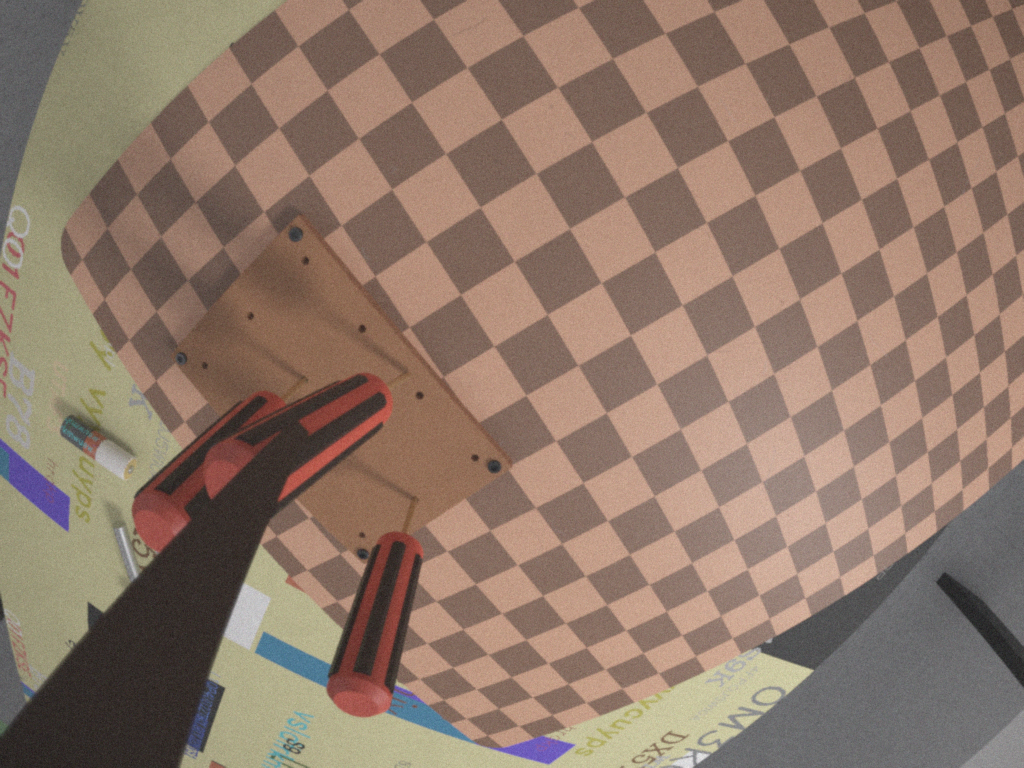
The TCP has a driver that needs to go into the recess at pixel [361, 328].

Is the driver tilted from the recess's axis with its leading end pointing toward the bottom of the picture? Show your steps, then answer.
Leading end at (408, 374)
50 mm back along its center line: (356, 406)
If it were straight, that would be at (379, 425)
The difference has a component of 17.3 px toward the top of the picture
At about 2.9 px/mm, that's 17.3 / 2.9 = 6.0 mm
Its rear end leans asin(6.0 / 50) = 7° that way, so its leading end points toward the bottom of the picture
Final answer: Yes
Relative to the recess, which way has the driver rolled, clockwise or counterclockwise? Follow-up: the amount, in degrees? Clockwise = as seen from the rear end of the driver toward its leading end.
Hard to tell from this view: probably between 22 degrees clockwise and 11 degrees counterclockwise. A closer look or another angle would help.
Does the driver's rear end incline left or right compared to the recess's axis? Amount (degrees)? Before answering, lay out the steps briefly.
Leading end at (408, 374)
50 mm back along its center line: (356, 406)
If it were straight, that would be at (379, 425)
The difference has a component of 22.0 px left
At about 2.98 px/mm, that's 22.0 / 2.98 = 7.4 mm
Its rear end leans asin(7.4 / 50) = 9° that way, so its leading end points right
Final answer: 9 degrees left
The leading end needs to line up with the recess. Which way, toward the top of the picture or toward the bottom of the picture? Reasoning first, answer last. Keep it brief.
Leading end at (408, 374), recess at (361, 328)
Gap along the axis ≈ 1.4 mm
Pushed straight in, it lands at (408, 373)
Its miss has a component of 45.4 px toward the bottom of the picture
Scale that way ≈ 2.38 px/mm
Offset = 45.4 / 2.38 = 19.1 mm
Final answer: Up
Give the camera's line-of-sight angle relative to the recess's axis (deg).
21
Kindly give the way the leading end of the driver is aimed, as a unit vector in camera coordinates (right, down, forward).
[0.15, -0.22, 0.97]
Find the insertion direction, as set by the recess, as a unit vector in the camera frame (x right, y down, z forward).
[0.00, -0.34, 0.94]
